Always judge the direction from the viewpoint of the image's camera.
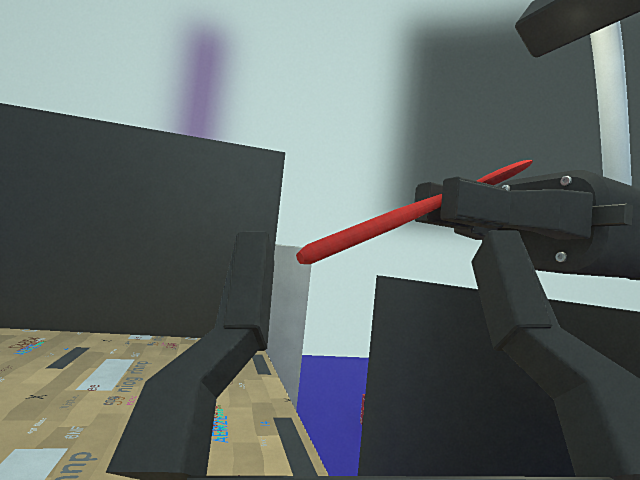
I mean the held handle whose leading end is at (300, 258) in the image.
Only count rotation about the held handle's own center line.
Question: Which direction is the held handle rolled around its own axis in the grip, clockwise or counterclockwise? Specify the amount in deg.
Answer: 16 deg counterclockwise

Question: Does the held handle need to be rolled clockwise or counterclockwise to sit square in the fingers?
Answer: clockwise
